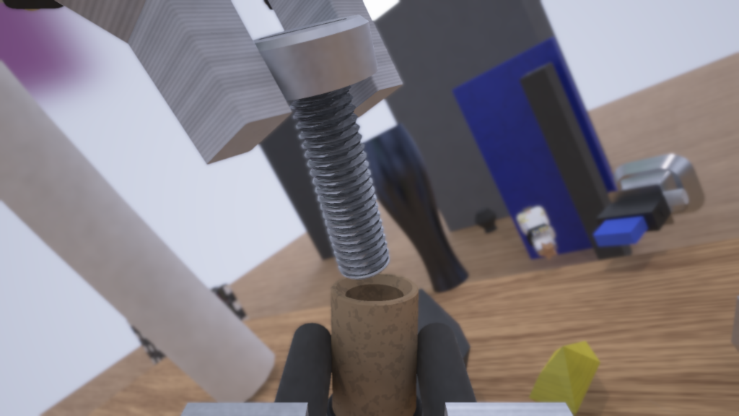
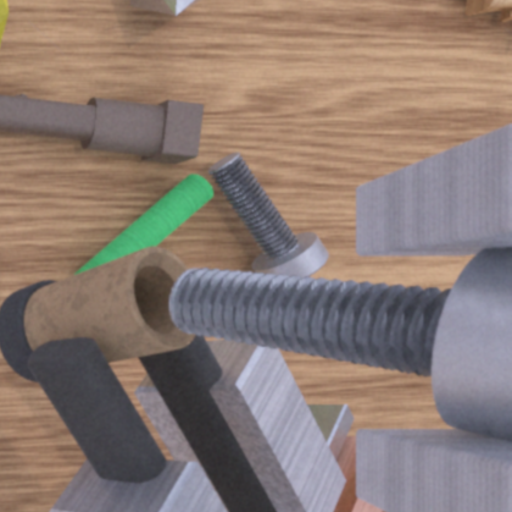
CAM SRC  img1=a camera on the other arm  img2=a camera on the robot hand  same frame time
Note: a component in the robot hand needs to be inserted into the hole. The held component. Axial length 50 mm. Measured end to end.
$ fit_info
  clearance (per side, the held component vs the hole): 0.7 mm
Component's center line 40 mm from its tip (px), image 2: x=475, y=338
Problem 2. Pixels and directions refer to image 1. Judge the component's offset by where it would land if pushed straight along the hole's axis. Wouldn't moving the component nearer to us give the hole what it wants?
No
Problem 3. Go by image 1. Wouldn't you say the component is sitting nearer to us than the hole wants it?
Yes
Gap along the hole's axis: 0.55 cm
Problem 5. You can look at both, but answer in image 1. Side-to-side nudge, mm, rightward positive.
2.1 mm
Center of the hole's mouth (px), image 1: x=374, y=286
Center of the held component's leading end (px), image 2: x=190, y=299
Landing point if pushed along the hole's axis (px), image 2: x=164, y=306
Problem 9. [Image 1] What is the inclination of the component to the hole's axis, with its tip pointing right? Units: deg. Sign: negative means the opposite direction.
12
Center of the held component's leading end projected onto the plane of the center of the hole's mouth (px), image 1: x=365, y=287
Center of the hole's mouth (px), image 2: x=166, y=296
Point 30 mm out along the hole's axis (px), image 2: x=338, y=246
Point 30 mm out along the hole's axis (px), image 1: x=374, y=153
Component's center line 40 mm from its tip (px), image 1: x=317, y=85
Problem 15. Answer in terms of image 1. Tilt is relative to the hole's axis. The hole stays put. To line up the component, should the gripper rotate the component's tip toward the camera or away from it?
Rotate the tip 17° toward the camera.
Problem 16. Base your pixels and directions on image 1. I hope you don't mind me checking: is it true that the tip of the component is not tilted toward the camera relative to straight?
Yes
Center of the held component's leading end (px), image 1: x=365, y=264
